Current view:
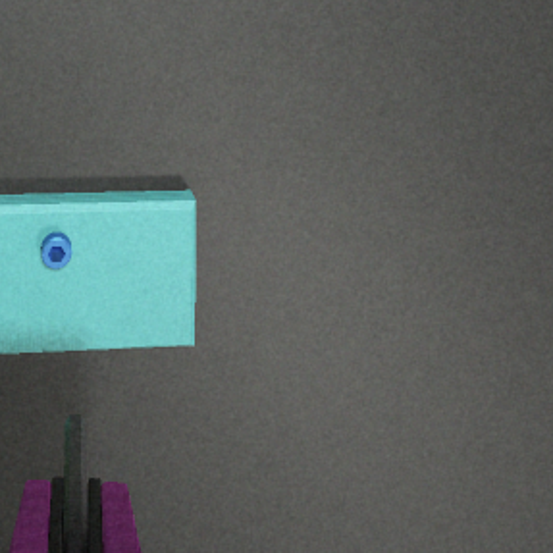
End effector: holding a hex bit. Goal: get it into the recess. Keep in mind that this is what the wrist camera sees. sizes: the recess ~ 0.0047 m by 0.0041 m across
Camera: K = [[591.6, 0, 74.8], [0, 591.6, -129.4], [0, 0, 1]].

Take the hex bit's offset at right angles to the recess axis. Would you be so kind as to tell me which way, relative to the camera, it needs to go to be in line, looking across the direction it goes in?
Toward the camera
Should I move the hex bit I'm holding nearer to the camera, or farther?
I should move it nearer.
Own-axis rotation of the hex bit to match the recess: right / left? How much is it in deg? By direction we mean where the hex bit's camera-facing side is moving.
Unclear from this view: somewhere between 10° left and 21° right. A closer look or another angle would help.
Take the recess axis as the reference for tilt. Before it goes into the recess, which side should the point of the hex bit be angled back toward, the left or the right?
It should be angled back toward the left.
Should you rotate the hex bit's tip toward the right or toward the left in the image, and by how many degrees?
Toward the left, 5°
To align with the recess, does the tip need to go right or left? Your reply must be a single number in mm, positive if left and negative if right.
1.4
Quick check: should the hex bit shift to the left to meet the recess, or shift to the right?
It should shift to the left.
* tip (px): (75, 421)
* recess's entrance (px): (56, 254)
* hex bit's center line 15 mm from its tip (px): (75, 514)
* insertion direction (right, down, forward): [-0.07, 0.02, 1.00]
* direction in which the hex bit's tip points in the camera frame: [0.00, -0.03, 1.00]
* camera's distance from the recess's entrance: 18.3 cm
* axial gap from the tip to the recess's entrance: 46.5 mm
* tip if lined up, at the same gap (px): (67, 414)
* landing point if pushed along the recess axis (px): (62, 259)
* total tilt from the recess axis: 5°
